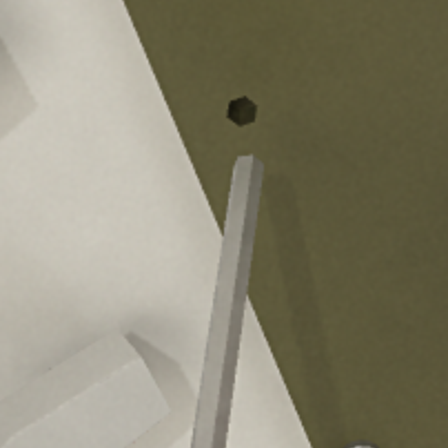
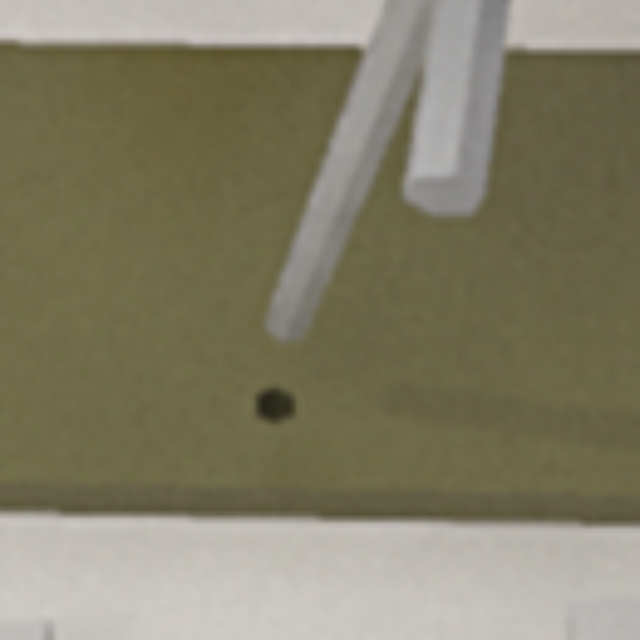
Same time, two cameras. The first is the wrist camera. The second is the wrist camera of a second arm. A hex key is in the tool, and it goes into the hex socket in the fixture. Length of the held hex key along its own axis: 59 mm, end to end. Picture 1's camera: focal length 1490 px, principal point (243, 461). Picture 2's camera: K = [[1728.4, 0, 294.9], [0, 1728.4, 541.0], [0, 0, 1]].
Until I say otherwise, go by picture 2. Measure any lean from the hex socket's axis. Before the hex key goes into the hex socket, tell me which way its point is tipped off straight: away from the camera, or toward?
Away
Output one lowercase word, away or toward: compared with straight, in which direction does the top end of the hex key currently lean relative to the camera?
toward
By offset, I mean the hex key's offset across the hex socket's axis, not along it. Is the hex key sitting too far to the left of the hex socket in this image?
No
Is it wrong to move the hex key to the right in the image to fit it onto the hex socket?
Yes
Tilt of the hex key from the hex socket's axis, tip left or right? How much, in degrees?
Left, 10°
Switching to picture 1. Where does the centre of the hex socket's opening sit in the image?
(242, 111)
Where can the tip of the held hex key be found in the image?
(249, 165)
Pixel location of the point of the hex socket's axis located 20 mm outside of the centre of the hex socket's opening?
(242, 201)
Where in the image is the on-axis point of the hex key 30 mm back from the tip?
(217, 382)
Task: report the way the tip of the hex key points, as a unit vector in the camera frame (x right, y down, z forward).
[0.10, -0.78, 0.62]
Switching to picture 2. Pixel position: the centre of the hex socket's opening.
(275, 405)
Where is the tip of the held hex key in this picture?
(286, 324)
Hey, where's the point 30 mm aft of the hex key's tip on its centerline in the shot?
(370, 114)
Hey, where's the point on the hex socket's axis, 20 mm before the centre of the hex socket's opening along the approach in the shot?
(270, 254)
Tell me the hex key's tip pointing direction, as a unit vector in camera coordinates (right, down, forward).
[-0.17, 0.28, 0.94]
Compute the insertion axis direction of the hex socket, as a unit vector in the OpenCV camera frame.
[0.01, 0.45, 0.89]
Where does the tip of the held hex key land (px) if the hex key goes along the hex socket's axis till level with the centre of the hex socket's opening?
(287, 401)
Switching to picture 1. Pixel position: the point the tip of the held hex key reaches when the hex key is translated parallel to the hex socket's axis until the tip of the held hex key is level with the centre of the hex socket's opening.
(248, 118)
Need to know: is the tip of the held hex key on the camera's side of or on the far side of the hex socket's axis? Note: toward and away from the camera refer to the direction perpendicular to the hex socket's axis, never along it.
Far side
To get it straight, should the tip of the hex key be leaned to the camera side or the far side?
Lean it 13° to the far side.
